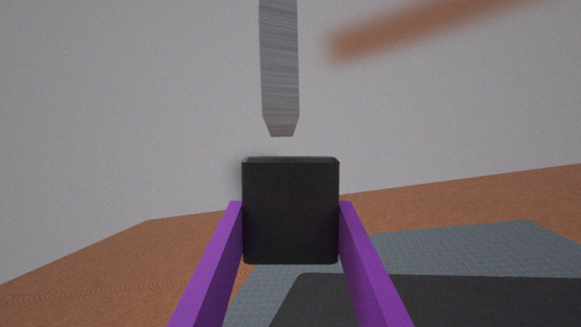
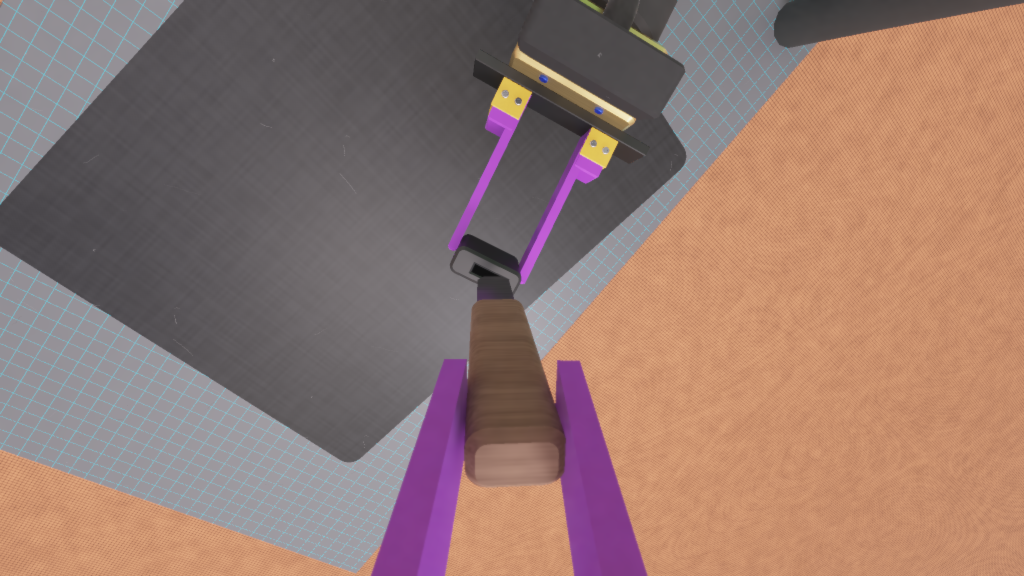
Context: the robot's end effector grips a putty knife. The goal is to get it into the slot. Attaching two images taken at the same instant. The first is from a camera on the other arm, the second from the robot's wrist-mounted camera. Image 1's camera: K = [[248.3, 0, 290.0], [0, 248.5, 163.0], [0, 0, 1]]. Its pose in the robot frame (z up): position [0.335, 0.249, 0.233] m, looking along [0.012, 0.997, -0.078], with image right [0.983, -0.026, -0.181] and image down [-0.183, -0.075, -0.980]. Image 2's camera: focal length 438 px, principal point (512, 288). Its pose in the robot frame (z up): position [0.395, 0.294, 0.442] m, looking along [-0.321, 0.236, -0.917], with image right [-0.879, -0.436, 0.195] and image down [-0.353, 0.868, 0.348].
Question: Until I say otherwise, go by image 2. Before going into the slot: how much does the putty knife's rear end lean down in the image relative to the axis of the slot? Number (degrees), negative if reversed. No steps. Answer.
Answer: -1

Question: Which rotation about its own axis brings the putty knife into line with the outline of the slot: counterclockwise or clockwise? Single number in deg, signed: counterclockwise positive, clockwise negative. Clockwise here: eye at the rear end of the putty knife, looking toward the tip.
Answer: -27

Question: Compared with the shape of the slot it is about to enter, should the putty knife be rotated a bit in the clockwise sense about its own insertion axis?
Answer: Yes

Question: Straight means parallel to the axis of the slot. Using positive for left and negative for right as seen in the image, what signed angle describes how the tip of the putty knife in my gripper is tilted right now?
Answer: 2°

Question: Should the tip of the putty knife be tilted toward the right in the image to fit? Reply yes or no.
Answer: yes

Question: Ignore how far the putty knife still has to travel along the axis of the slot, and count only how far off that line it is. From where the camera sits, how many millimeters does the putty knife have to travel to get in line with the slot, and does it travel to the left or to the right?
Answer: 1.9 mm, to the left

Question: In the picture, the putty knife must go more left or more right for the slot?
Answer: More left

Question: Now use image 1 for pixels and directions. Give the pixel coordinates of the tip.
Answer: (282, 136)

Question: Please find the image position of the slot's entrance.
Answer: (284, 156)

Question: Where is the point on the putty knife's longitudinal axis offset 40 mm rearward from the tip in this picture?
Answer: (278, 27)

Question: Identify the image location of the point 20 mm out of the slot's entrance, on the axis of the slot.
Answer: (284, 105)

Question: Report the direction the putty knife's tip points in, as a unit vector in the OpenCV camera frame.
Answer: [0.03, 0.99, 0.11]

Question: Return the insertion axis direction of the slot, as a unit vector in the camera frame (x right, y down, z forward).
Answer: [0.00, 1.00, 0.07]

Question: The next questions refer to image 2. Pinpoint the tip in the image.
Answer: (492, 277)

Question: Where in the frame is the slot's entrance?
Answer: (489, 276)

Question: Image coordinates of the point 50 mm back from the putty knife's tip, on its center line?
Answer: (496, 307)

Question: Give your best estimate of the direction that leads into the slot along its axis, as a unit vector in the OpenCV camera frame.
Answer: [-0.03, -0.28, 0.96]

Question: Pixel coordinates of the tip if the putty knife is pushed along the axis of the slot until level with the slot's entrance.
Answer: (492, 273)

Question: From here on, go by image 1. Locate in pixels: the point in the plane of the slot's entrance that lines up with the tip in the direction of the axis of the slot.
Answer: (282, 157)
